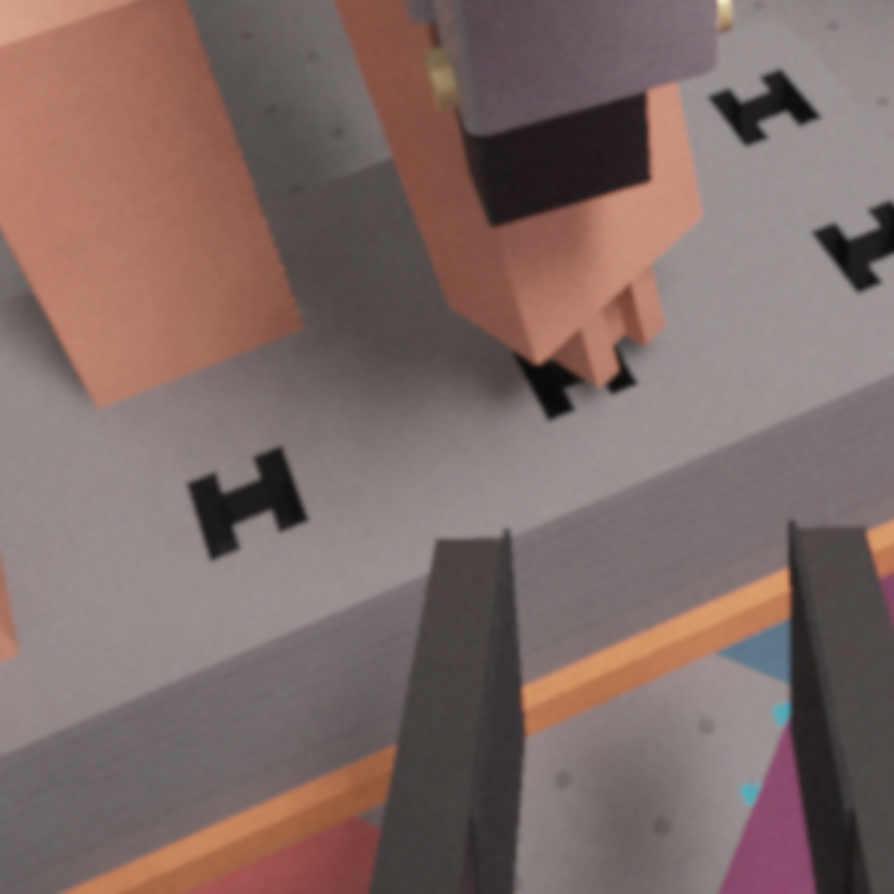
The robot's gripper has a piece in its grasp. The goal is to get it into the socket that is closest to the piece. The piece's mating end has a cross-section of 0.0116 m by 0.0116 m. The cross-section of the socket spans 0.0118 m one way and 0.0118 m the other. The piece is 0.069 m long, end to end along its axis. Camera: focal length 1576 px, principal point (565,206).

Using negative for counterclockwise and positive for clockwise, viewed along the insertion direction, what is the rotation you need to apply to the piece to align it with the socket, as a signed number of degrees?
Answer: +22°

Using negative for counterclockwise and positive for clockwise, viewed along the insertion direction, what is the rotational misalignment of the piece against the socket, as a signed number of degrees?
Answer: -22°

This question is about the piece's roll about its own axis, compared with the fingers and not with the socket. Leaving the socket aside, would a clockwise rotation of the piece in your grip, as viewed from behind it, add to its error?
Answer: No

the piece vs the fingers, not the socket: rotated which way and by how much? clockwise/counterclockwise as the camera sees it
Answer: counterclockwise, 28°

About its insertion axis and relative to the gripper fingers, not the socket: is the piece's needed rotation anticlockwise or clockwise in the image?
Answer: clockwise

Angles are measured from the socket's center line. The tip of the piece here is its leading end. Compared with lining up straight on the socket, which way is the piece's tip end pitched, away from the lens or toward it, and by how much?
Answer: Toward the lens, 2°

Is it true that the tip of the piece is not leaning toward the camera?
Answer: No

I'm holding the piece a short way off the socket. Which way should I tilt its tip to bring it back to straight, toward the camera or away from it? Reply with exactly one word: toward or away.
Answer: away

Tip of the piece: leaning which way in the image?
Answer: Right

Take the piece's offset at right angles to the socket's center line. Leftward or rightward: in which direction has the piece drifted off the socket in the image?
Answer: Rightward

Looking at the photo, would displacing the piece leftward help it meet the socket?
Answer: Yes

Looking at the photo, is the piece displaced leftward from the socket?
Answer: No

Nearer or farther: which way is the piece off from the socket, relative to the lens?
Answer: Farther
